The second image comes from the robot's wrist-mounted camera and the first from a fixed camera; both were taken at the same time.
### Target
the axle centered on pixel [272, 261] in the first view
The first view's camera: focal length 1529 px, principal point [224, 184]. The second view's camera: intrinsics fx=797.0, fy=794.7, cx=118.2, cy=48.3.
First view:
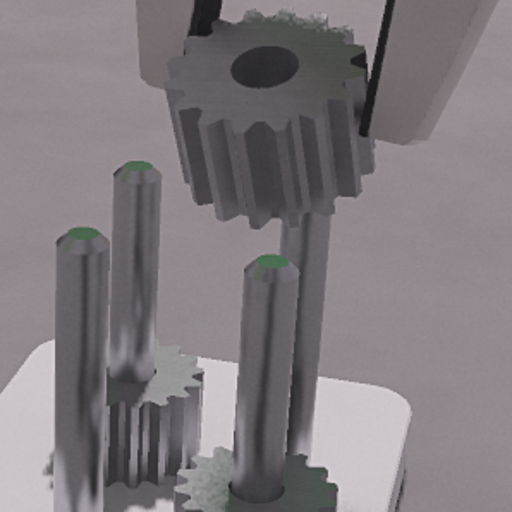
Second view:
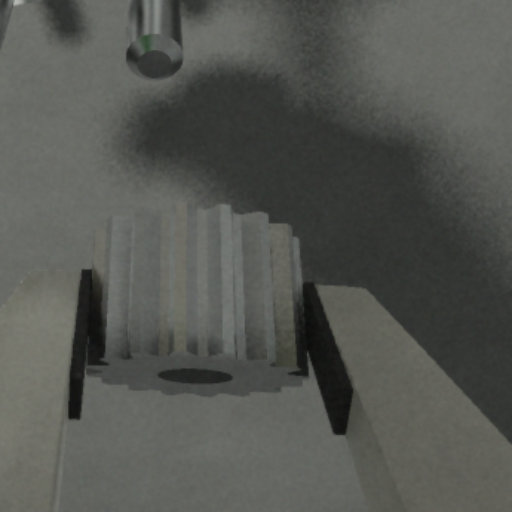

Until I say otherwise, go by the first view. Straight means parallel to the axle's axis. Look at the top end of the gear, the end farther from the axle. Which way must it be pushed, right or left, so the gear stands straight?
Right
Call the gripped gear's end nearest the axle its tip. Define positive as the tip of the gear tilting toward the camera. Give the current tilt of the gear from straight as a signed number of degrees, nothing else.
-20
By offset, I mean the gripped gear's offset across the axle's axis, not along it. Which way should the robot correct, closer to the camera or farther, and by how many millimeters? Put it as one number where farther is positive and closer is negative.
+16.5 mm
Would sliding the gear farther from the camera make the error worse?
No
